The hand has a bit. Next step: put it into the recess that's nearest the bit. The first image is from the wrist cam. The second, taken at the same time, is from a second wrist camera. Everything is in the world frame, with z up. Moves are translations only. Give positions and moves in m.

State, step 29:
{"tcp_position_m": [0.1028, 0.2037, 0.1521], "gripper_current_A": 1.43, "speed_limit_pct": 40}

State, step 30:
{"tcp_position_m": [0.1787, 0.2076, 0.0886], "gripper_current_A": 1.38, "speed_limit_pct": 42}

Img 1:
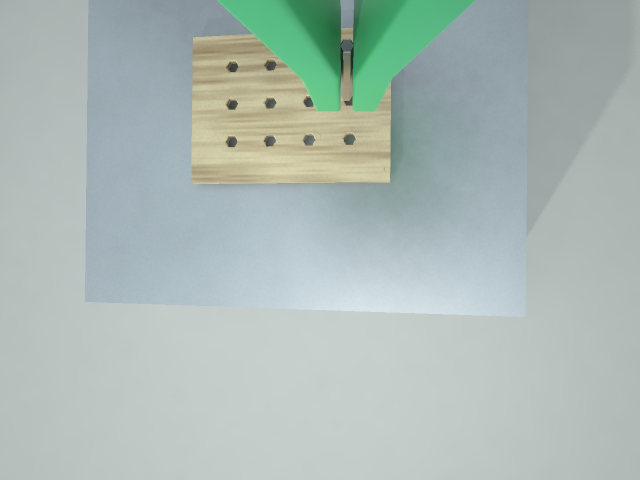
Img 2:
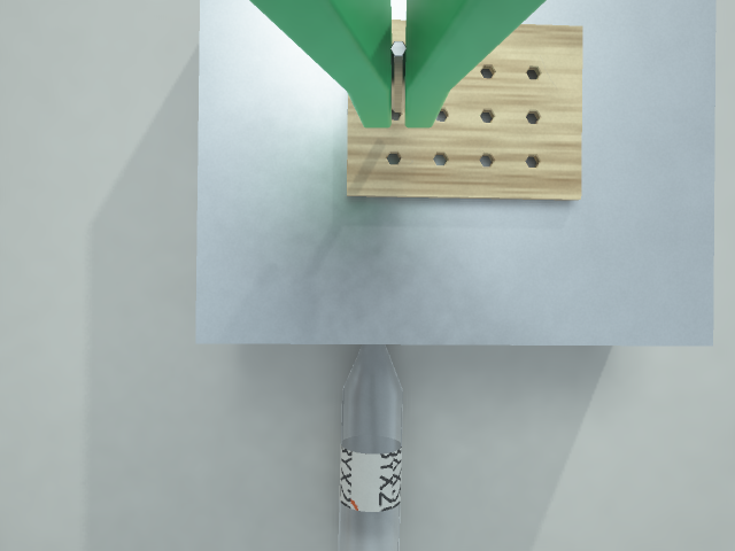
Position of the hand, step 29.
[0.1028, 0.2037, 0.1521]

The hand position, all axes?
[0.1787, 0.2076, 0.0886]
